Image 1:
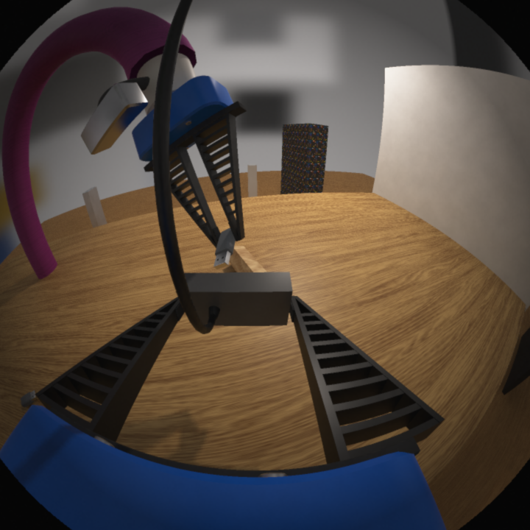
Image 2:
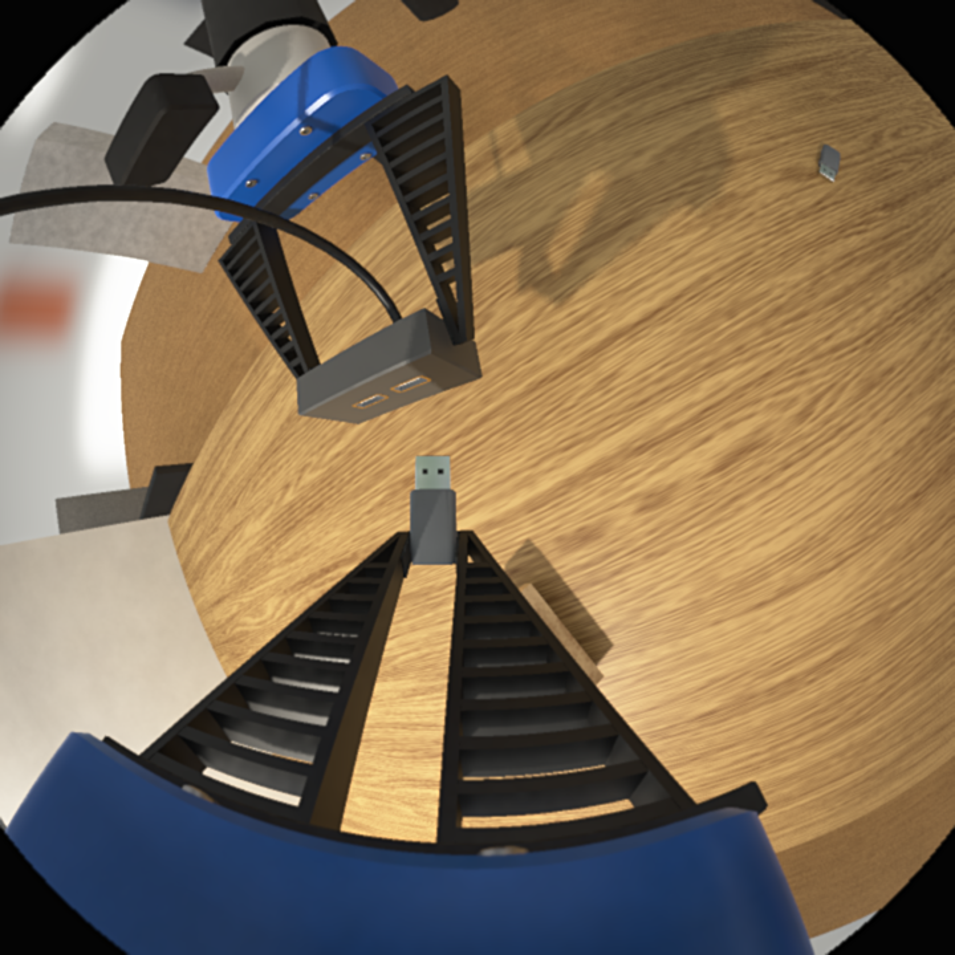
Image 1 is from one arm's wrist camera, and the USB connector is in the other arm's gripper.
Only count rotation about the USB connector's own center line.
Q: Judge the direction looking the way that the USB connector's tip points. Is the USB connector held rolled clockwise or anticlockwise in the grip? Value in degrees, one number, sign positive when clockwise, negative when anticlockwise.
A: +5

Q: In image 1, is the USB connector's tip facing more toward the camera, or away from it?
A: toward
